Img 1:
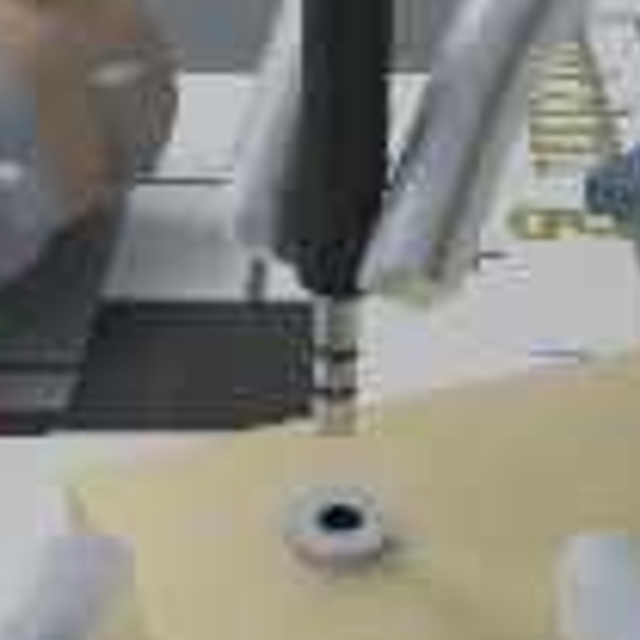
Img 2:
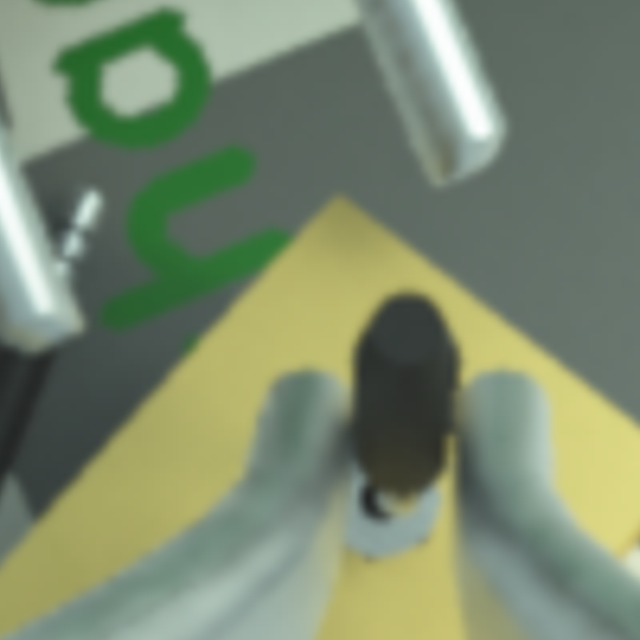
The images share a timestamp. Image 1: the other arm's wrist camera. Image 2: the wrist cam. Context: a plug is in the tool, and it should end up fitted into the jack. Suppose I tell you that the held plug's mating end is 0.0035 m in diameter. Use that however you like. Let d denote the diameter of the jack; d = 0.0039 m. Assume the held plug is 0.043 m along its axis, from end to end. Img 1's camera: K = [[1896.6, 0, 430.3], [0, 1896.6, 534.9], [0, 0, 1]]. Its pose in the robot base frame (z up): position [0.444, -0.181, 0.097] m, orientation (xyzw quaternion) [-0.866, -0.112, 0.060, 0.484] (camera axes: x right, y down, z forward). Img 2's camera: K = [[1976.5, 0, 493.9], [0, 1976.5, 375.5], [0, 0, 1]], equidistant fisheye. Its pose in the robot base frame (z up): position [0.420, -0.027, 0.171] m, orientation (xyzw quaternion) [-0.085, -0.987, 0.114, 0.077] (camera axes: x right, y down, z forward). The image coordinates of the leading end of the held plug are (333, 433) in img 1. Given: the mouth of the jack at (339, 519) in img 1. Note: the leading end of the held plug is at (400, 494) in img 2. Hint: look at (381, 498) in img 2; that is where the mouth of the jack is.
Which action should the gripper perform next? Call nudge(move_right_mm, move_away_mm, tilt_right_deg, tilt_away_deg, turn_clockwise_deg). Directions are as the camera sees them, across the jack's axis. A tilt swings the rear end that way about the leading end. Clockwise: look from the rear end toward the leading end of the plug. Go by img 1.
nudge(0.6, -2.1, -1, -2, 0)
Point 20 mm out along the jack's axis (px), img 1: (345, 310)
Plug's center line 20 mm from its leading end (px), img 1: (341, 208)
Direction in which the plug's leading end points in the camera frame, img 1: [-0.06, 0.82, 0.58]
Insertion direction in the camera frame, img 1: [-0.05, 0.79, 0.60]
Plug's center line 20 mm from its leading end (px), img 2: (403, 430)
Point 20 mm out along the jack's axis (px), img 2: (379, 428)
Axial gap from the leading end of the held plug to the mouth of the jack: 7 mm
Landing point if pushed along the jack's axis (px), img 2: (400, 517)
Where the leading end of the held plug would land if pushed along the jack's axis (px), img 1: (332, 504)
